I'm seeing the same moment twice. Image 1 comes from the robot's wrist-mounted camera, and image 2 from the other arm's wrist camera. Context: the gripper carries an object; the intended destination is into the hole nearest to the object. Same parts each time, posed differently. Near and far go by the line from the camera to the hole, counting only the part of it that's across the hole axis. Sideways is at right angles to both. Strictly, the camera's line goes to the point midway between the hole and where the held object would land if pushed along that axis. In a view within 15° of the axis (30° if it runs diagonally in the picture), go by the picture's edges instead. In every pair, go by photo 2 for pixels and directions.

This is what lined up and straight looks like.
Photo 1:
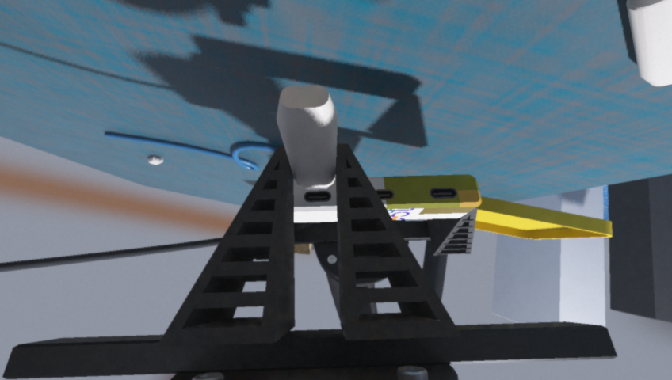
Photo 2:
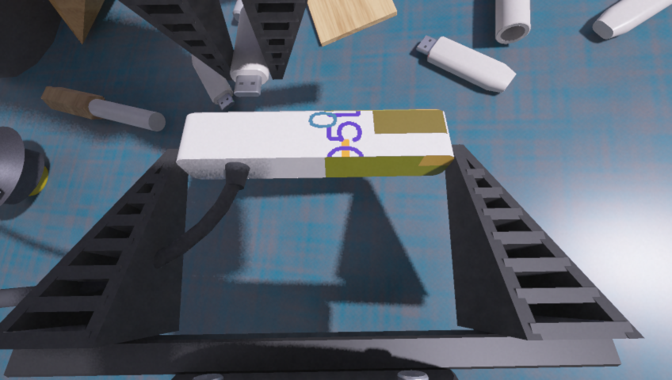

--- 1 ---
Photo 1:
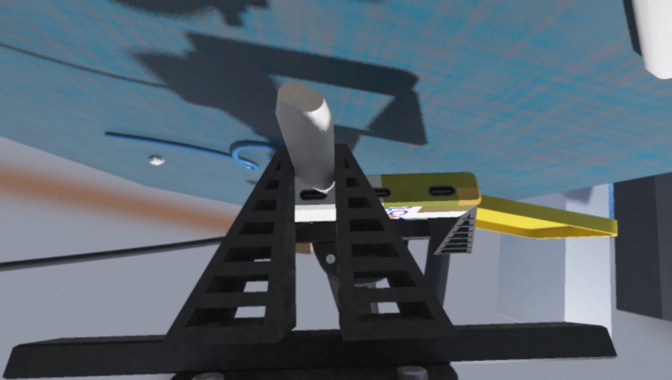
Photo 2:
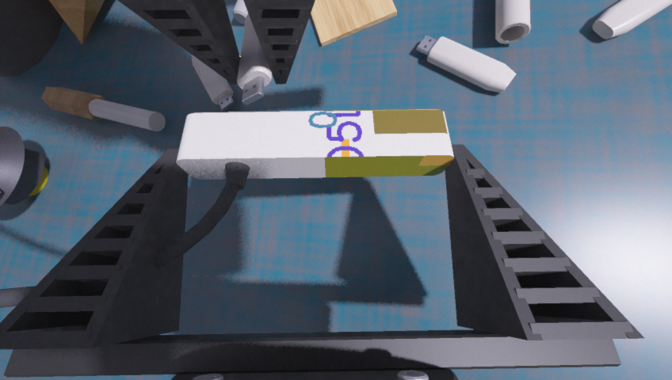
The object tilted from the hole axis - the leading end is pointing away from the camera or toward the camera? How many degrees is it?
Toward, 0.3°

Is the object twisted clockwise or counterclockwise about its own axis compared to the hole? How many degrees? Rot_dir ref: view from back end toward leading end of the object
Clockwise, 31.3°

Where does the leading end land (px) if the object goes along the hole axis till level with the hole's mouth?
x=249, y=120

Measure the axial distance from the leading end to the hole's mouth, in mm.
7.8 mm

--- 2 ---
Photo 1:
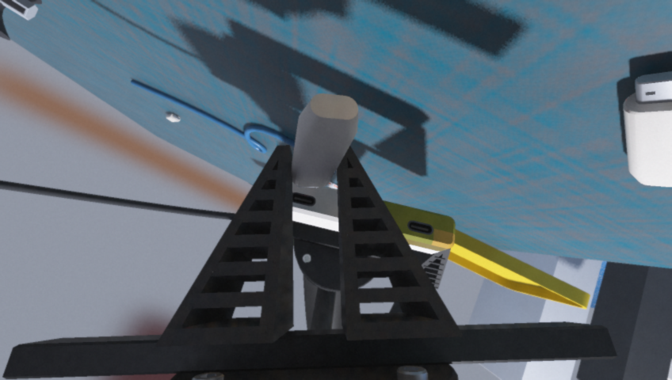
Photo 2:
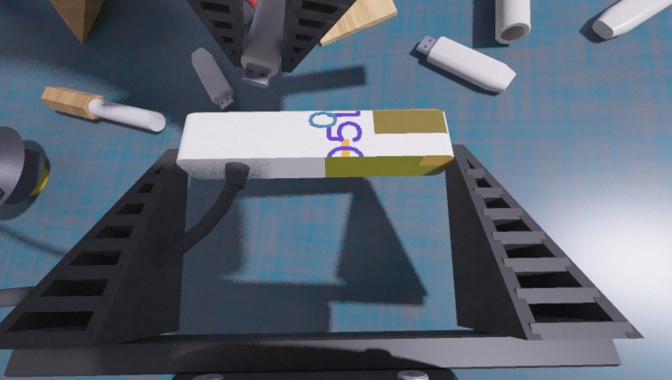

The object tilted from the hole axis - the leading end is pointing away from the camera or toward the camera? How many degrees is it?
Away, 2.7°

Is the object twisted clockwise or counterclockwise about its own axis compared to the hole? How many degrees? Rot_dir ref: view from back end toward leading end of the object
Counterclockwise, 14.4°

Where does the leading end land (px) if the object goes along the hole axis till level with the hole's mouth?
x=250, y=121

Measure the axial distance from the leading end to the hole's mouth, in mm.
14.9 mm

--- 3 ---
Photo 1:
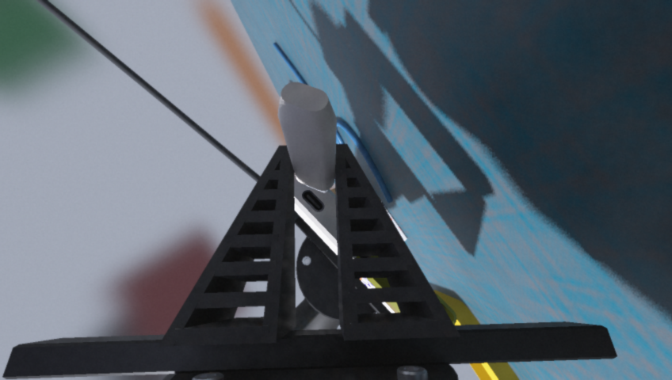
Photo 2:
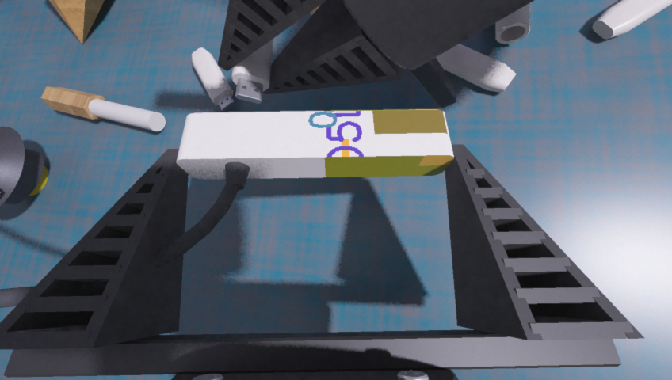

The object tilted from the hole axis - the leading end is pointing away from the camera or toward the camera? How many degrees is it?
Toward, 0.1°

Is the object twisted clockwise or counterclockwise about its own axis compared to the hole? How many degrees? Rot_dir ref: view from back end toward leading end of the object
Counterclockwise, 23.0°

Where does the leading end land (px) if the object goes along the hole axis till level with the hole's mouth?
x=245, y=124

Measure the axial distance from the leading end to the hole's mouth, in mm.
9.8 mm

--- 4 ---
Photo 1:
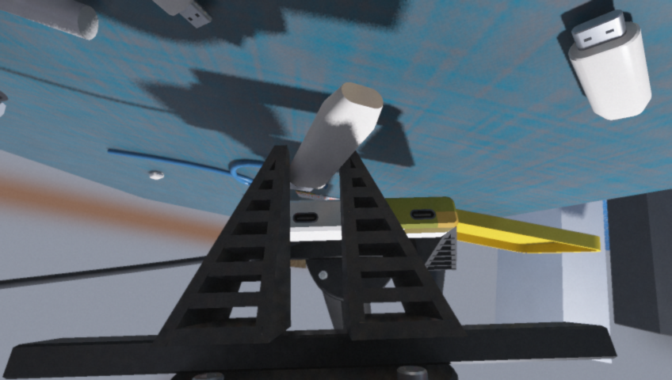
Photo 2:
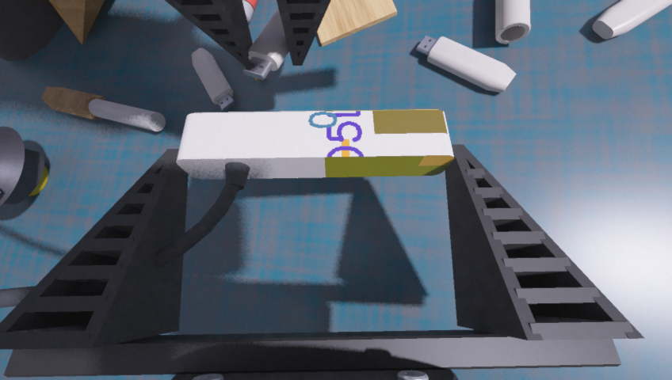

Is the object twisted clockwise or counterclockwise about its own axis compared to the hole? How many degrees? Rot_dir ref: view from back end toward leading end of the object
0.0°

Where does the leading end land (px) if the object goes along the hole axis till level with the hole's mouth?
x=247, y=126

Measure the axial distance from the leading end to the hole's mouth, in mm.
21.1 mm

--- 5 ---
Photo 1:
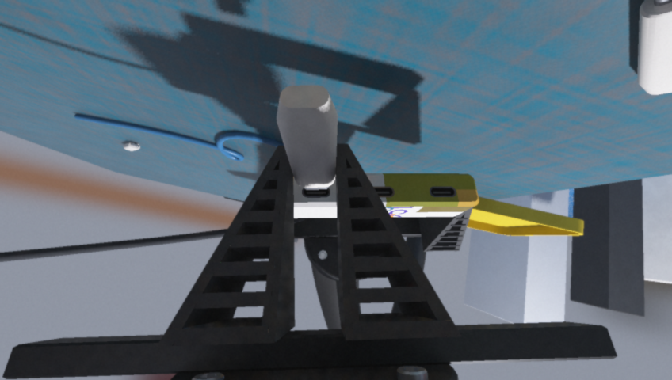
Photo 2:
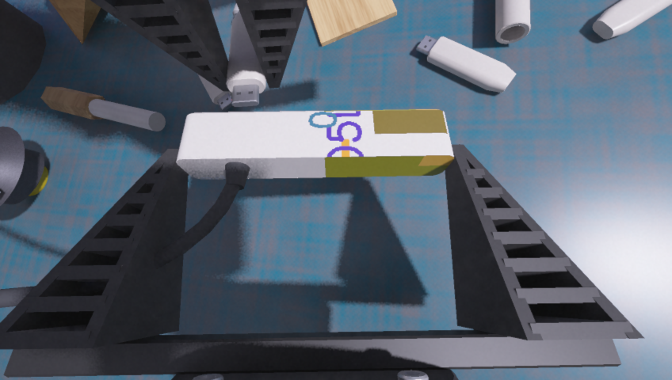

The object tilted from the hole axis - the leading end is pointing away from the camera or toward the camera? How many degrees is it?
Toward, 3.1°

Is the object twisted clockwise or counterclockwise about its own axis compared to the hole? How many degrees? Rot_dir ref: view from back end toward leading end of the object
0.0°

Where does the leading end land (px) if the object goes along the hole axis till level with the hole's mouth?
x=243, y=119

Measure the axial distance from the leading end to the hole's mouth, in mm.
5.9 mm
